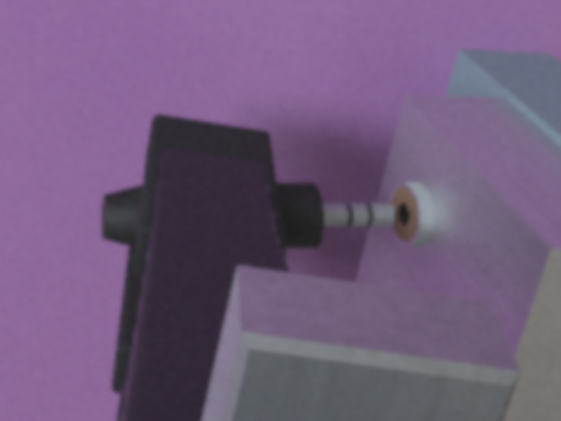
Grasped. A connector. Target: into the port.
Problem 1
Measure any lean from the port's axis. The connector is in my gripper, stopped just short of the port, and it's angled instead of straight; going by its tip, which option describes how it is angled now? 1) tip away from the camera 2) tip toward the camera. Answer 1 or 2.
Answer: 2
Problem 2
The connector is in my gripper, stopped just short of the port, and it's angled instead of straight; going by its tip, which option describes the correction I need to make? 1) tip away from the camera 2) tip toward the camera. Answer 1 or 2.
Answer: 1
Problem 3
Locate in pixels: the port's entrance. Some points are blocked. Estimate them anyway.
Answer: x=404, y=214
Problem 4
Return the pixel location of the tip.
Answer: x=393, y=214
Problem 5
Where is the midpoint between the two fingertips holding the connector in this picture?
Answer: x=197, y=193
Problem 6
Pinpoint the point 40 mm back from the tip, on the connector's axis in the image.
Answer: x=157, y=216
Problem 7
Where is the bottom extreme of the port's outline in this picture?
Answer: x=405, y=225
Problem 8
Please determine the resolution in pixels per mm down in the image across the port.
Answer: 6.2
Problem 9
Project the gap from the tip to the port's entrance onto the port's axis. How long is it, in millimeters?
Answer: 2.1 mm
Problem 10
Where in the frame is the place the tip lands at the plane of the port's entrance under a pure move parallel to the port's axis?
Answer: x=404, y=214
